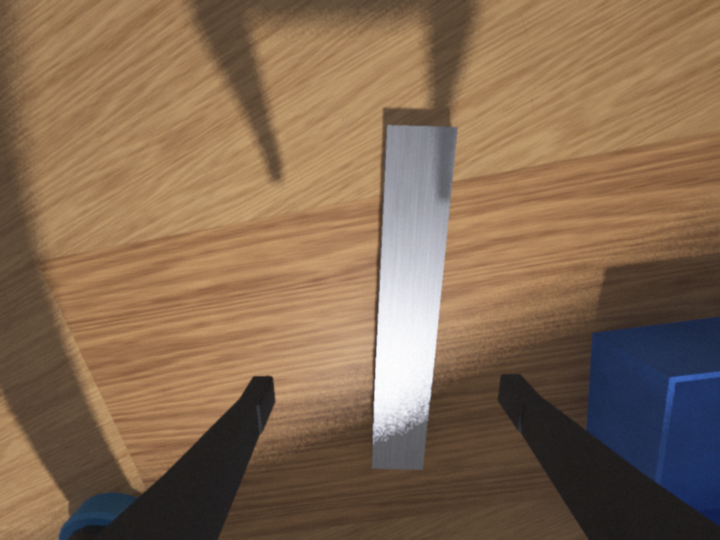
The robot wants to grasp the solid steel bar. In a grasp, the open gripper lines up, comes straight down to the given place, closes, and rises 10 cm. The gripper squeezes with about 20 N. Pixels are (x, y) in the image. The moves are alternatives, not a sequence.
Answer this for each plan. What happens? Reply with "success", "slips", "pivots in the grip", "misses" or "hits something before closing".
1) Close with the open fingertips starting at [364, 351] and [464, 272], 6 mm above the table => slips
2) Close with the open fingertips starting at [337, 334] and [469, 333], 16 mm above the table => misses
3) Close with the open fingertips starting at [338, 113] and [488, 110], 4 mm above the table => misses
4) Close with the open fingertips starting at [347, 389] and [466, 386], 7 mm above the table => pivots in the grip
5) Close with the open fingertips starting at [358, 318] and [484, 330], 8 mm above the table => success
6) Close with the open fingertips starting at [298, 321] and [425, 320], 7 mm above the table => hits something before closing
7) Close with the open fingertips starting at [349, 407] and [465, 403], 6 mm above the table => pivots in the grip
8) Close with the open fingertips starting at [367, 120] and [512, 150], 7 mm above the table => pivots in the grip
